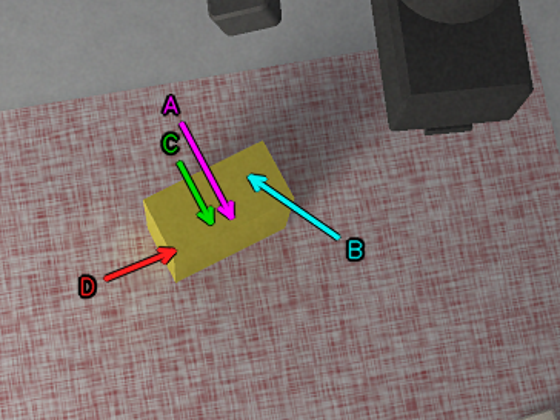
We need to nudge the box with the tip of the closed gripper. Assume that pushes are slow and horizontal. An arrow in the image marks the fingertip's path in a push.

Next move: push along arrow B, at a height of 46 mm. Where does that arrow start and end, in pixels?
From (337, 237) to (250, 177)

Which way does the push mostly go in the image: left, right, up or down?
left

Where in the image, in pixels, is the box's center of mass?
(217, 214)

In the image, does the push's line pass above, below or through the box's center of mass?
Above it

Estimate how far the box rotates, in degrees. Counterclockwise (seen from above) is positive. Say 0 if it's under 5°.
25
